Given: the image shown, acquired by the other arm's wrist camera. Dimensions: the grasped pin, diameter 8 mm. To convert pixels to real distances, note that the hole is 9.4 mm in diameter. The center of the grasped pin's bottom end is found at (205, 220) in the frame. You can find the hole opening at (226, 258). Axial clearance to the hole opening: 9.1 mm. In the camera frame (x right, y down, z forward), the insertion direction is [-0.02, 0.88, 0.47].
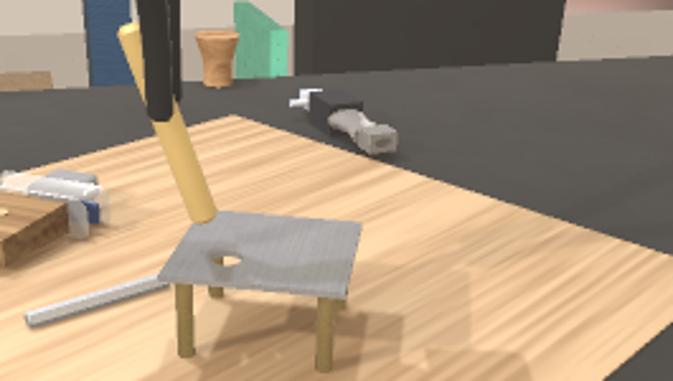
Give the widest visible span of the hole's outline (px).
33 px
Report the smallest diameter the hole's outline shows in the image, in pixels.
14 px
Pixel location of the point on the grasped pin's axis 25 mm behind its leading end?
(174, 139)
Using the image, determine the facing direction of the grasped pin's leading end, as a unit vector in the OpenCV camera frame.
[0.30, 0.85, 0.44]
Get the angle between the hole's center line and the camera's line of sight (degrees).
64 deg
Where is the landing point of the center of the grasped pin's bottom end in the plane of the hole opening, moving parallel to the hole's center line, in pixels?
(206, 249)
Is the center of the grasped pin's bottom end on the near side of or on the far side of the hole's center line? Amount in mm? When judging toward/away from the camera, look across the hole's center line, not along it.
Far side, 6.2 mm
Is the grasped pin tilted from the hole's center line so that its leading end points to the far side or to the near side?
Near side
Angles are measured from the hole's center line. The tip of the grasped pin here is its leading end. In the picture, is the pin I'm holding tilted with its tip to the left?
No
